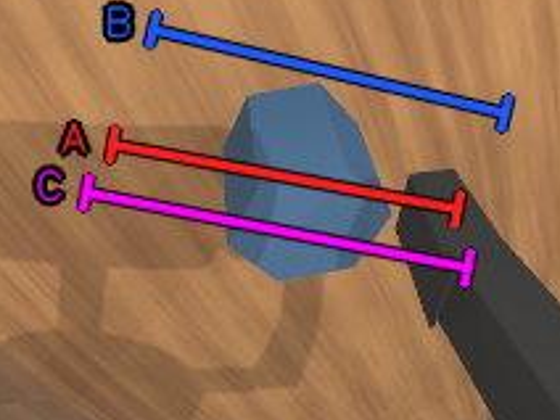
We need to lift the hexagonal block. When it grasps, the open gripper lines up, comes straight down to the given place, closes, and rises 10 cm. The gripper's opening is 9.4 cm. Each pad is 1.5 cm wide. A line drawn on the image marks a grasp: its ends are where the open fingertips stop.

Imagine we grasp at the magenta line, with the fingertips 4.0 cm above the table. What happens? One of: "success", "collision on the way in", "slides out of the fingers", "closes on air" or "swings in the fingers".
closes on air
